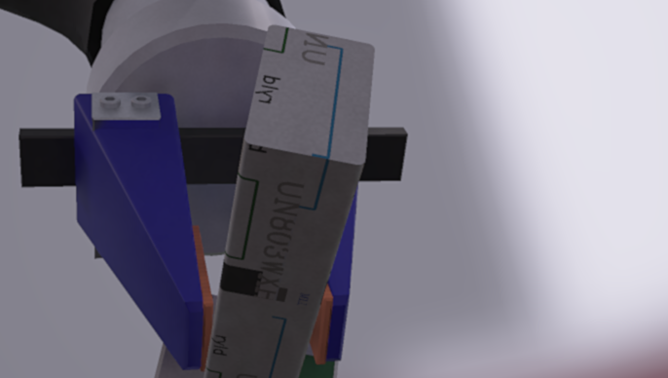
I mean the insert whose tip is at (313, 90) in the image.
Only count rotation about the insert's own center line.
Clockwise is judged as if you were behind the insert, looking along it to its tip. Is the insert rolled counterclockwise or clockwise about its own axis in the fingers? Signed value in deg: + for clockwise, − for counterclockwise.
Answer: -15.1

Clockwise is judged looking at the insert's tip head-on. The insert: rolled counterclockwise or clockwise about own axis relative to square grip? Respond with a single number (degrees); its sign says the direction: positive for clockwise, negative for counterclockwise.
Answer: 15.1

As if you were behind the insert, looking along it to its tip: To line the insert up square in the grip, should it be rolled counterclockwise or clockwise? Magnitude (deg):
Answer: Clockwise, 15.1°

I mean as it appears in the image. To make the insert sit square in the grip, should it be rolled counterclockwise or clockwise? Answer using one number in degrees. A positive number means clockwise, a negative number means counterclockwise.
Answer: -15.1
